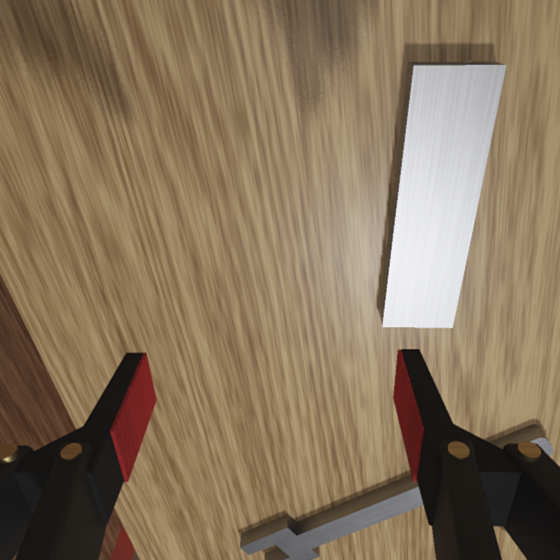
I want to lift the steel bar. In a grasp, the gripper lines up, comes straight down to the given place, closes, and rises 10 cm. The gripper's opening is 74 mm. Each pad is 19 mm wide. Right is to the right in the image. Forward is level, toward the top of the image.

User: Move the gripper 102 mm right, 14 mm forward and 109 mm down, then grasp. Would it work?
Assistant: No.

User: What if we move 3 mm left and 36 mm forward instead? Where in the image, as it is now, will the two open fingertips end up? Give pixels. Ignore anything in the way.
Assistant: (124, 274) and (399, 269)

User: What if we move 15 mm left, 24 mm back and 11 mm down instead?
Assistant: (126, 406) and (337, 404)

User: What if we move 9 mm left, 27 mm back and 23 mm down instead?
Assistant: (153, 391) and (351, 389)

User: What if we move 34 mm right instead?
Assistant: (263, 379) and (511, 376)

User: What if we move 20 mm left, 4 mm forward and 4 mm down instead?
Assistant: (89, 358) and (327, 355)

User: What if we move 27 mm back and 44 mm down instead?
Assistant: (187, 356) and (368, 354)

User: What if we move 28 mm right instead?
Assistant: (244, 378) and (490, 376)
